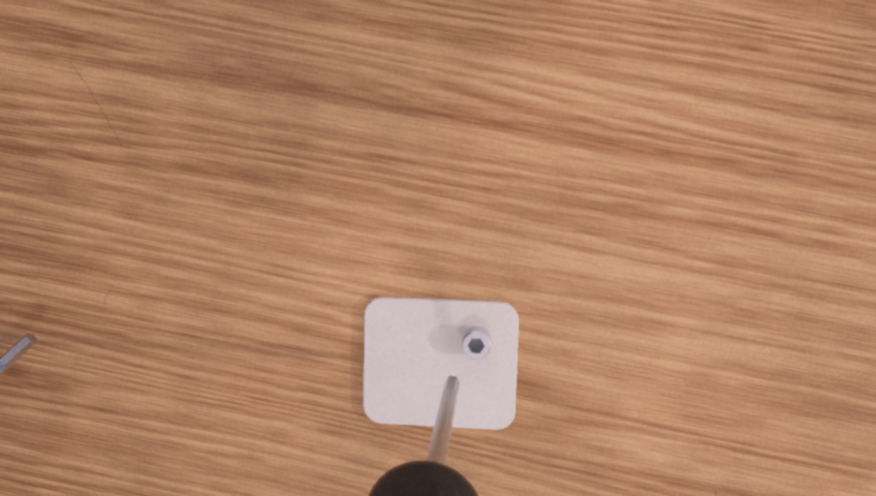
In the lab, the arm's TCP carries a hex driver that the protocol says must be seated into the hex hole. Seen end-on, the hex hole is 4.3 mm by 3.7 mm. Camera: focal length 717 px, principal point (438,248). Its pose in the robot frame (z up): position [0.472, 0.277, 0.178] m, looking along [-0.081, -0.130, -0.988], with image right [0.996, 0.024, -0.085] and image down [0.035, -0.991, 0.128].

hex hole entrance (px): (476,345)
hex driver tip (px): (452,381)
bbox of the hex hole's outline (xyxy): [467, 338, 484, 353]
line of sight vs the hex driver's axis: 18°
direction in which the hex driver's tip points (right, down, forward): [0.09, -0.13, 0.99]
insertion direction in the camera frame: [0.09, -0.13, 0.99]
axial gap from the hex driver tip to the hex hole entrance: 10.8 mm
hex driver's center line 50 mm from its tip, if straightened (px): (432,478)
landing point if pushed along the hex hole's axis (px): (455,368)
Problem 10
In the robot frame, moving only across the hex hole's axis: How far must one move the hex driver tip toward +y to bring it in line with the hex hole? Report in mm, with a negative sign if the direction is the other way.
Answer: 5.8
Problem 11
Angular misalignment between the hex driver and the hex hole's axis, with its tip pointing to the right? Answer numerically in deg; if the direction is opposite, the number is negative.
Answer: 0
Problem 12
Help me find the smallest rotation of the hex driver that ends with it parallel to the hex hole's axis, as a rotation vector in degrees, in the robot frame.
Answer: [0, 0, 0]
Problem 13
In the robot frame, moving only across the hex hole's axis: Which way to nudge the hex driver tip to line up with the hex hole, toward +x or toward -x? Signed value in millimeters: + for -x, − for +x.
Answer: -4.9
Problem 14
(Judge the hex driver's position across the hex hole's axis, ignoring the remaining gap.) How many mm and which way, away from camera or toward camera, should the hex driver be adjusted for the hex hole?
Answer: 6.4 mm toward the camera.
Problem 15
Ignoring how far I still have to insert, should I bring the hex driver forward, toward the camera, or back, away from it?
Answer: I should bring it forward.
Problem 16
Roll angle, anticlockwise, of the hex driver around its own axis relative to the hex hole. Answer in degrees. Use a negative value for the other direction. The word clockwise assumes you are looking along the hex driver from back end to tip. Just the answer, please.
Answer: -1
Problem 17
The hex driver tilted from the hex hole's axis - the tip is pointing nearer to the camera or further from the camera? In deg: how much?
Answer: 0°
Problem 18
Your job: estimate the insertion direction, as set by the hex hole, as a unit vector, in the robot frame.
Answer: [0.00, 0.00, -1.00]
